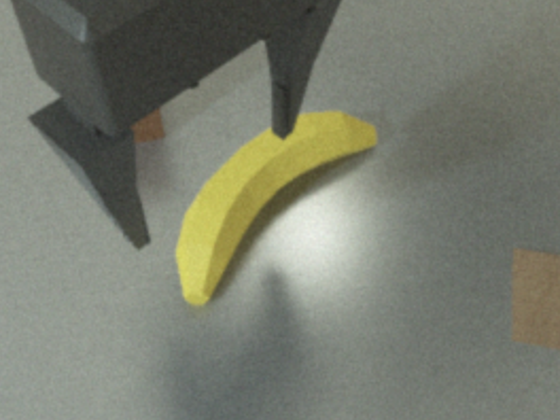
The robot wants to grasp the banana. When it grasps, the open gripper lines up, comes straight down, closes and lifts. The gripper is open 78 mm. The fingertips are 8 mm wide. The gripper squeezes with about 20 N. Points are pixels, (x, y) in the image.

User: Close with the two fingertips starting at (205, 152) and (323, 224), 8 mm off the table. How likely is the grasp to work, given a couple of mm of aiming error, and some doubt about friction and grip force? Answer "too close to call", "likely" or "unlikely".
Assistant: likely
